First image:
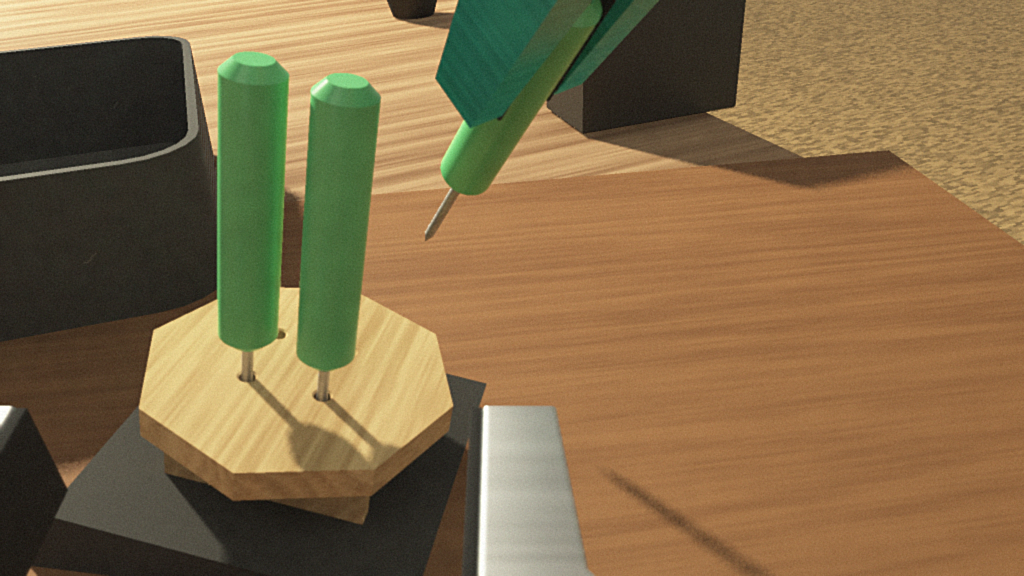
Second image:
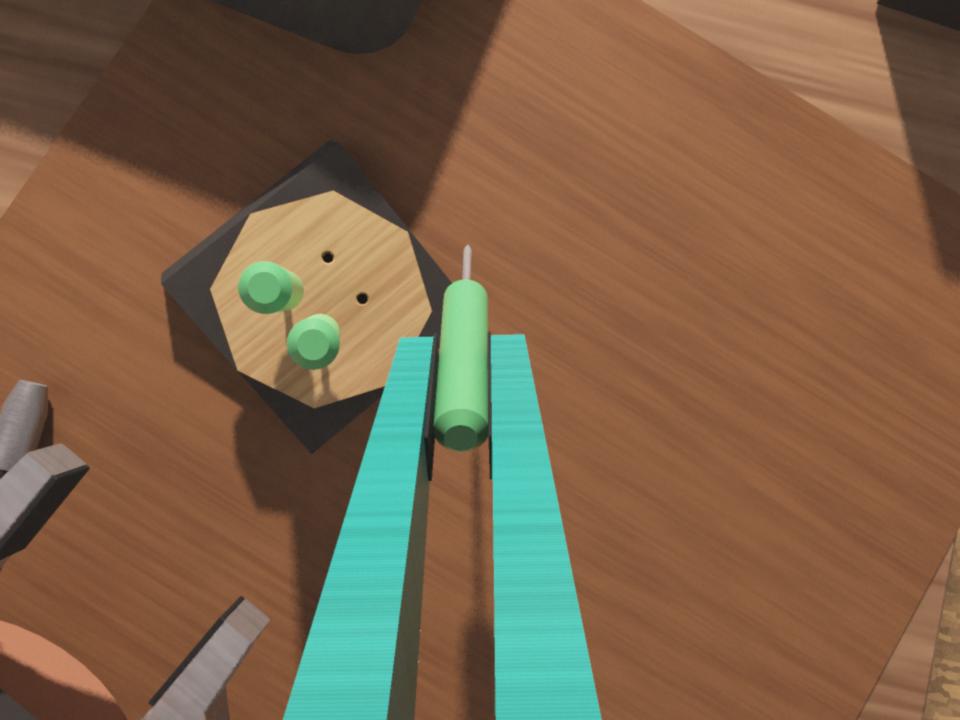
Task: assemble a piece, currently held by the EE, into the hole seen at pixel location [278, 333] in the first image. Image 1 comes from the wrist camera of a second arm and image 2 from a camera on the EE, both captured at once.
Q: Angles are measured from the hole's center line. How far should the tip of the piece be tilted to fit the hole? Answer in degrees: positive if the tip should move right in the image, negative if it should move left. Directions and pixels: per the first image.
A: +10°
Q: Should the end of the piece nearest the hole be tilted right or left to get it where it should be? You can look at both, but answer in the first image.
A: right
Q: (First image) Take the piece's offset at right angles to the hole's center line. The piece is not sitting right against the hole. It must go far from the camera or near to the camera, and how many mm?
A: Near to the camera, by 22.4 mm.
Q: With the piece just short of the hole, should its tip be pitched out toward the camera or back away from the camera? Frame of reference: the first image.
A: Out toward the camera
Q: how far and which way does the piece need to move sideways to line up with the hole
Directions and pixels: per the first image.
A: 26.8 mm left
